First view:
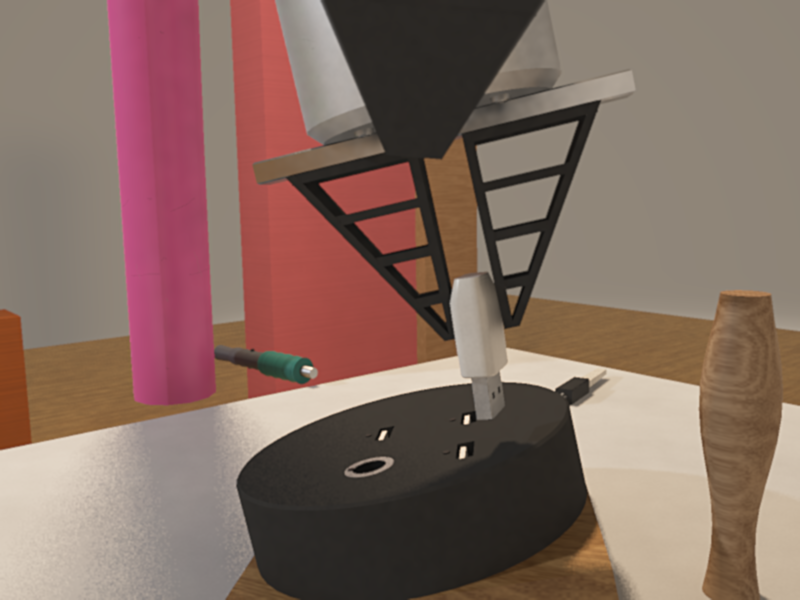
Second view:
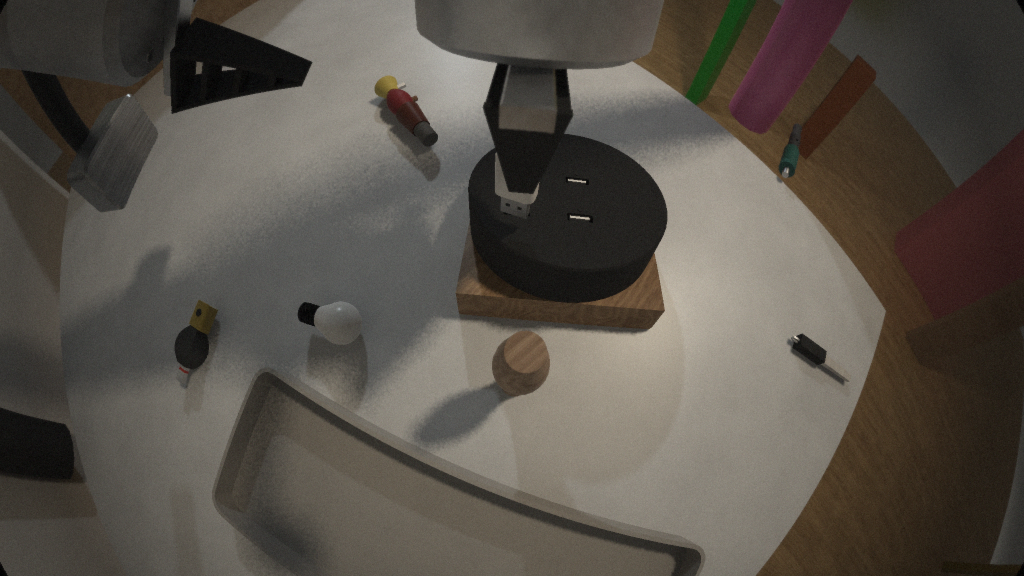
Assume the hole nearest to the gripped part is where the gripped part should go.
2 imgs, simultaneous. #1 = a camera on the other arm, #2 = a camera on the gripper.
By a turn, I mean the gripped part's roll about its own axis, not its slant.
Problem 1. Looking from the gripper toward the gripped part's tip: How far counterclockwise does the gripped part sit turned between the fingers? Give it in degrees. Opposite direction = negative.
-16.7
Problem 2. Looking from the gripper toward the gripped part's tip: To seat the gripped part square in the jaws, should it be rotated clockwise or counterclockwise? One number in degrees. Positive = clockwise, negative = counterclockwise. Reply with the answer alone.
-16.7
